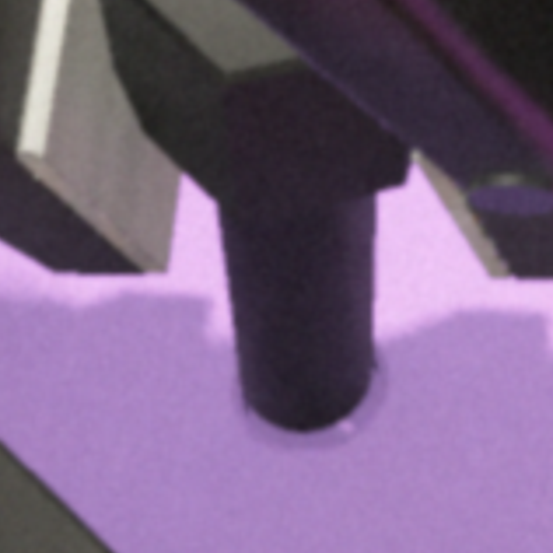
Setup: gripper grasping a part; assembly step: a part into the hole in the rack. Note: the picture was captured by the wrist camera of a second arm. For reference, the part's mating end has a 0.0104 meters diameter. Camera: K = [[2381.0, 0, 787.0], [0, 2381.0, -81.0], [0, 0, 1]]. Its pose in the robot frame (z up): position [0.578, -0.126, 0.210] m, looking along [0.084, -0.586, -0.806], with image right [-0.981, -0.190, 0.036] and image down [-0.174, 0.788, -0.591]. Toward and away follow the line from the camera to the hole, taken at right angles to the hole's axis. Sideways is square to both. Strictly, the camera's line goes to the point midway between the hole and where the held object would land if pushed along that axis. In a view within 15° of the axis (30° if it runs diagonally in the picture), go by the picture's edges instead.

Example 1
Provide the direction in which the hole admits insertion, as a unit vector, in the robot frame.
[0.00, 0.00, -1.00]
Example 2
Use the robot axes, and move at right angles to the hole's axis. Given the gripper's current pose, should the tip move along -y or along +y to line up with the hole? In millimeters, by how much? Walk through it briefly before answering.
Move right ≈ 0.0 mm, along [-0.85, -0.53, 0.00]
Move to the far side ≈ 0.1 mm, along [0.53, -0.85, 0.00]
y: 0.0 × -0.53 + 0.1 × -0.85 = -0.1 mm
Answer: -y, 0.1 mm
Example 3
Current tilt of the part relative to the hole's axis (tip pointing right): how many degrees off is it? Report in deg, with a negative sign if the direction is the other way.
-4
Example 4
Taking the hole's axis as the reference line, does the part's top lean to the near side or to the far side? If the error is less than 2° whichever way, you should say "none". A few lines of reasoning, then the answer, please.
If it were straight, the part would be seen about 27° from end-on
It's seen about 17° from end-on
Its top leans 27 - 17 = 10° to the near side, so its tip points to the far side
Answer: Near side
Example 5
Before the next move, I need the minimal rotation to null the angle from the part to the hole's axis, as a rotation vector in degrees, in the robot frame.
[7, 9, 0]
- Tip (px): (306, 368)
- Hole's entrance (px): (310, 382)
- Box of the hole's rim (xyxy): [240, 320, 378, 446]
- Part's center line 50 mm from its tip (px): (292, 116)
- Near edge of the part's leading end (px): (323, 430)
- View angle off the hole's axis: 27°
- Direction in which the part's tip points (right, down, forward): [-0.16, 0.46, 0.87]
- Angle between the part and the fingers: 13°
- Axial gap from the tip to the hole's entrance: 2.6 mm
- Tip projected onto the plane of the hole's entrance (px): (310, 382)
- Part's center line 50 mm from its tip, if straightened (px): (202, 8)
